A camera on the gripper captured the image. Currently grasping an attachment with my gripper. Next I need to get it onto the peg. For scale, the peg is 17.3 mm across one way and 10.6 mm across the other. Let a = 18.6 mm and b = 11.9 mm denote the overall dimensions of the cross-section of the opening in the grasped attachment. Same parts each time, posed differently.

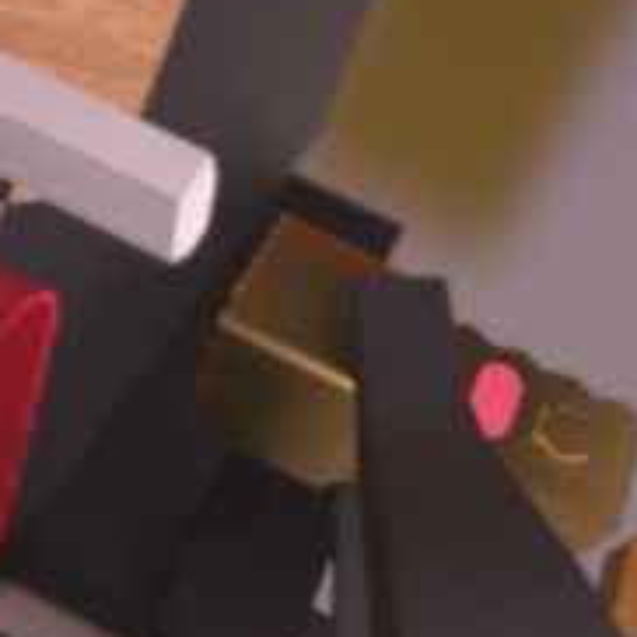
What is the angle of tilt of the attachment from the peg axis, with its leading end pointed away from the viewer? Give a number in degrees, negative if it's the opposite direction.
0.5
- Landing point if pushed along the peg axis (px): (148, 278)
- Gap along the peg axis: 14.7 mm

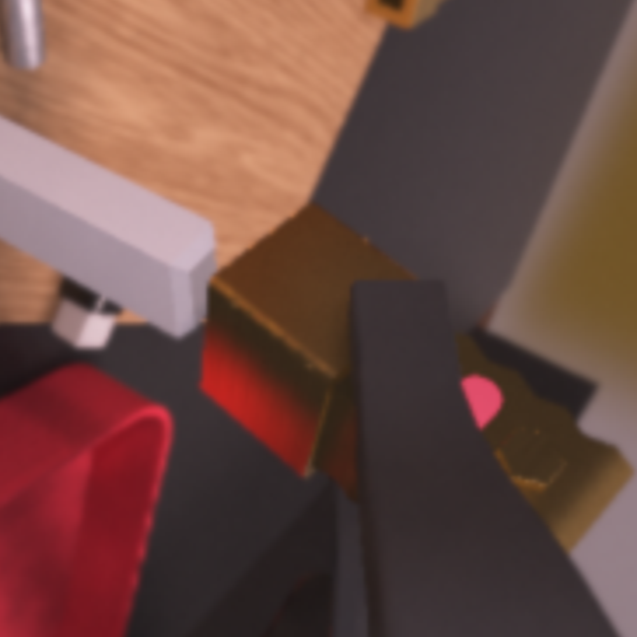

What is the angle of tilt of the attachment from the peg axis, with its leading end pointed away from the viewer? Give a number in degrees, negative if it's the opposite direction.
0.6

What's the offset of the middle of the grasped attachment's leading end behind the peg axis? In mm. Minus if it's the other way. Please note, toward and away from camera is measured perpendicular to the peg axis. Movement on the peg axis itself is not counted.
1.4
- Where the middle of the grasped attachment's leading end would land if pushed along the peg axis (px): (213, 277)
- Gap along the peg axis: 7.8 mm
